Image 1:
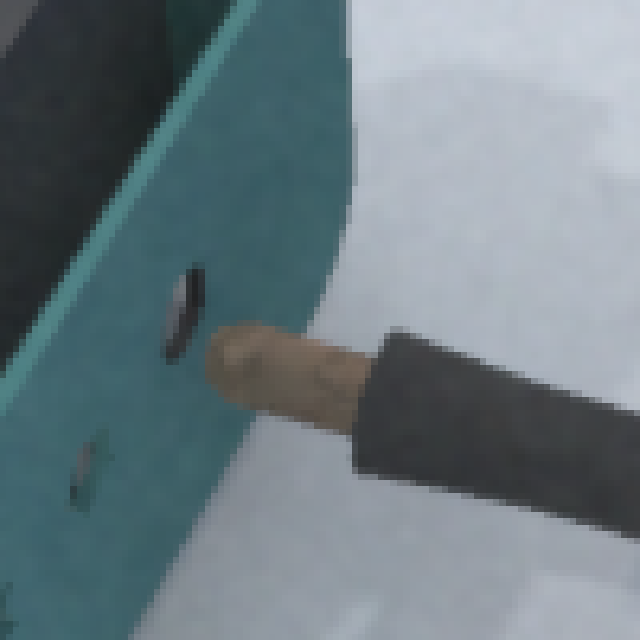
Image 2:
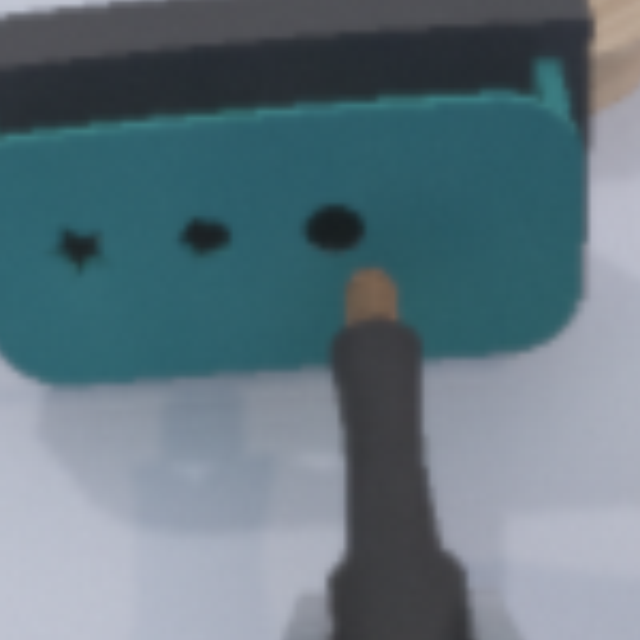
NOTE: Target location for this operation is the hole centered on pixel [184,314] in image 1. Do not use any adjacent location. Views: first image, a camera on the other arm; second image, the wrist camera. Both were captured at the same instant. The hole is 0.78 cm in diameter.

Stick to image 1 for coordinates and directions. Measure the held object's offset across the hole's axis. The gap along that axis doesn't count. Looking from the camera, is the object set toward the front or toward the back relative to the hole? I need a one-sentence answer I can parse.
It is set toward the back.
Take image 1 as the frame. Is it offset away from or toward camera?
Away
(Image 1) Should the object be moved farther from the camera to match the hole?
No
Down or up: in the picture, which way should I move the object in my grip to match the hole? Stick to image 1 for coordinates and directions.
up
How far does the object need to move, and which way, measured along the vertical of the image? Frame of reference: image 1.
2.4 mm toward the top
